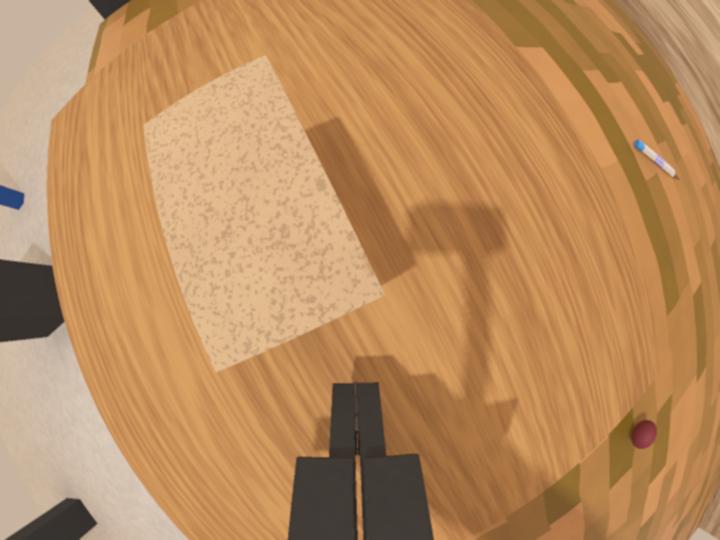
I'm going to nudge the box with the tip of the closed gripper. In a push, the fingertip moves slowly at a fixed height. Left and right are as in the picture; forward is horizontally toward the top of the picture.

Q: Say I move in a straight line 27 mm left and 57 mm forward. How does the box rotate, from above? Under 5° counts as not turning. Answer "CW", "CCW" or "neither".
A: neither

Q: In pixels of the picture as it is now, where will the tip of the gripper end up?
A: (296, 275)

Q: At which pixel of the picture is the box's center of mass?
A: (265, 216)
